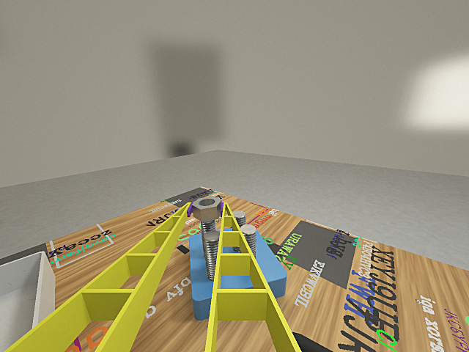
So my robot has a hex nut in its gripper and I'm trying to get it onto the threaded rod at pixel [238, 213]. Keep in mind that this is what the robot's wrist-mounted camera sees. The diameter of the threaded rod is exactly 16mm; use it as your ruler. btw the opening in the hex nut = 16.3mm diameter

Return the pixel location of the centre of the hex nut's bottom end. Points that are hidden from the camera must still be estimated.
[208, 214]
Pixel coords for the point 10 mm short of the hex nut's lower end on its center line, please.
[207, 205]
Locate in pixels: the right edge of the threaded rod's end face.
[245, 213]
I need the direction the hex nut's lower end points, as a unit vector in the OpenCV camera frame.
[0.07, 0.95, 0.31]
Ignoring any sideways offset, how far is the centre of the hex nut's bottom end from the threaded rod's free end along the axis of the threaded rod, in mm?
7.4 mm
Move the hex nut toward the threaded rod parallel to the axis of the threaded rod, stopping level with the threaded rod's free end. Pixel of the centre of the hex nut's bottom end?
[208, 220]
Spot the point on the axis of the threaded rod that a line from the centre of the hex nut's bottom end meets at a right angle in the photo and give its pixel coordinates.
[238, 207]
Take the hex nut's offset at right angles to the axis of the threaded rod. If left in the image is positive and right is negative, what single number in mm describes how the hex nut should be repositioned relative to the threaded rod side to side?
-31.6 mm
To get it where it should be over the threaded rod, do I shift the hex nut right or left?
right
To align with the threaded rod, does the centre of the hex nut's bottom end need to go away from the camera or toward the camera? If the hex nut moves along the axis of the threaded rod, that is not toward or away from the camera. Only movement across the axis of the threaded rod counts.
Away
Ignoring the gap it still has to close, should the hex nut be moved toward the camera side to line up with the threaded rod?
No
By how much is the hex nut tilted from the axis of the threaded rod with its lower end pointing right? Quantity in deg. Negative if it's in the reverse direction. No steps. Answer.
+3
